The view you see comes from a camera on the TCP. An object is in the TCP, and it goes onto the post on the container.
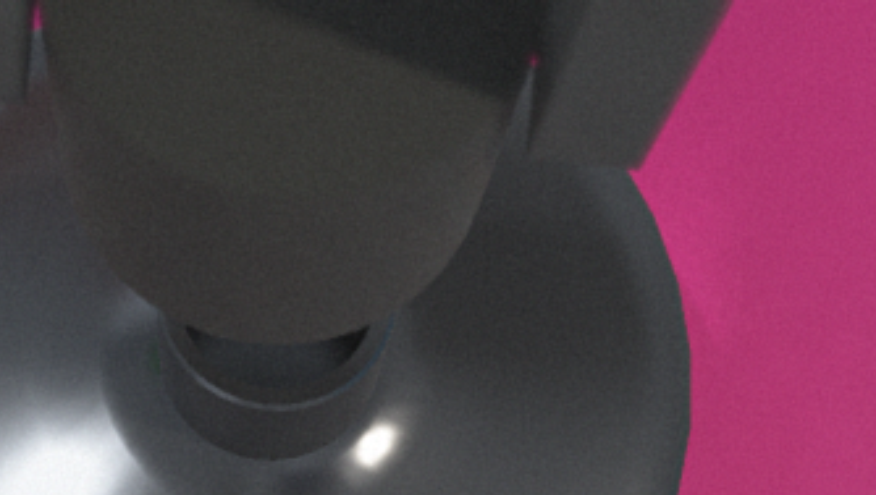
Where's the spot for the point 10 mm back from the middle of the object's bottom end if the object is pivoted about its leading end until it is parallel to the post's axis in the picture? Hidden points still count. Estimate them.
[284, 53]

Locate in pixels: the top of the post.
[277, 291]

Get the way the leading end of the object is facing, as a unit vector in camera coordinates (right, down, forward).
[-0.04, 0.15, 0.99]

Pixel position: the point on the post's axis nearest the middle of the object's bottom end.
[298, 121]

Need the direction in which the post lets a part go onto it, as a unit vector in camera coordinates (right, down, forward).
[-0.04, 0.15, 0.99]

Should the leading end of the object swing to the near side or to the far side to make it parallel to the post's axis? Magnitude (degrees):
0.0°

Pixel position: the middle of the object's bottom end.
[275, 139]

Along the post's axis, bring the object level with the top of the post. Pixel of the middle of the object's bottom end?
[258, 306]

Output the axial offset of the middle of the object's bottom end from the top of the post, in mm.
26.8

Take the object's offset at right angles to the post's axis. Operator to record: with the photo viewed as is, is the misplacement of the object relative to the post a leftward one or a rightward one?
Leftward

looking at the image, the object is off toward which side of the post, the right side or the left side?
the left side

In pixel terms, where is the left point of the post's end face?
[157, 277]
